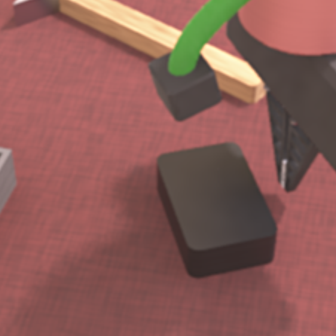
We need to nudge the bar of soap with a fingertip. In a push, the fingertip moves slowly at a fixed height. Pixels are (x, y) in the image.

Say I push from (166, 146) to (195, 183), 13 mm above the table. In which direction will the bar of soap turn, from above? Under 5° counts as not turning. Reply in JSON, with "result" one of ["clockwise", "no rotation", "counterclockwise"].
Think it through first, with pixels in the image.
In the image, it goes mostly down.
The center of mass is at (214, 207).
The push's line passes through the center of mass.
Pushing down, through the center of mass, slides it with almost no turn.
Answer: {"result": "no rotation"}
